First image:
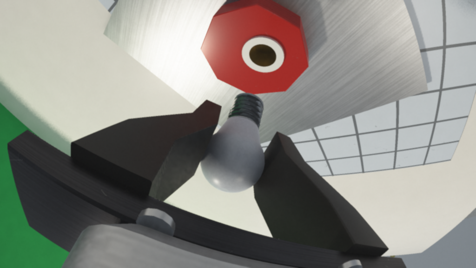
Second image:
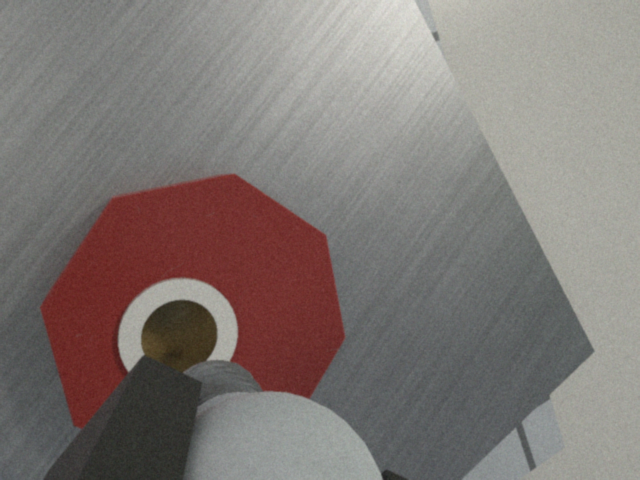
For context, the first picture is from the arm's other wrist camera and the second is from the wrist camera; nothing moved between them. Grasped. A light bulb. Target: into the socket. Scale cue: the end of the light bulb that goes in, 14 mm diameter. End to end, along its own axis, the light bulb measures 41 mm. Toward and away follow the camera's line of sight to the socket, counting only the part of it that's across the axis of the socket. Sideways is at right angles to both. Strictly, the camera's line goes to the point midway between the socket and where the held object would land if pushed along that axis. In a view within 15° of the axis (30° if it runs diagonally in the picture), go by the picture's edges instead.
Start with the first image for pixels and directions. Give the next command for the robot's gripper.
It's lined up and straight, so slide it straight in.
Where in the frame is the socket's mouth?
[262, 55]
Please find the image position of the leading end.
[248, 103]
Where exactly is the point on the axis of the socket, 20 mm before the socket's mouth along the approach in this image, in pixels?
[256, 78]
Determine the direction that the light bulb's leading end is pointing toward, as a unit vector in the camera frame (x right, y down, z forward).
[0.24, -0.80, 0.55]
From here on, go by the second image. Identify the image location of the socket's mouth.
[180, 336]
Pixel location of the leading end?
[212, 404]
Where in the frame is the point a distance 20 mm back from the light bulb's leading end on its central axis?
[243, 473]
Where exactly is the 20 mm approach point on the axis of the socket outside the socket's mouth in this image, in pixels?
[193, 367]
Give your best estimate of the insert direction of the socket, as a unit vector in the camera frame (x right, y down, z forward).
[-0.35, -0.09, 0.93]
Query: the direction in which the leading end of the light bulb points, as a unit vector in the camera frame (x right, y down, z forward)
[-0.35, -0.09, 0.93]
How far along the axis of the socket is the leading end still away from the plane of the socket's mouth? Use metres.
0.037 m
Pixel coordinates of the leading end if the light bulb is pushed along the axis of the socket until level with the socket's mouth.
[181, 336]
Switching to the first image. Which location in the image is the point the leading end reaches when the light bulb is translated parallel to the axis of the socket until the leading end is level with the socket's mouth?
[262, 55]
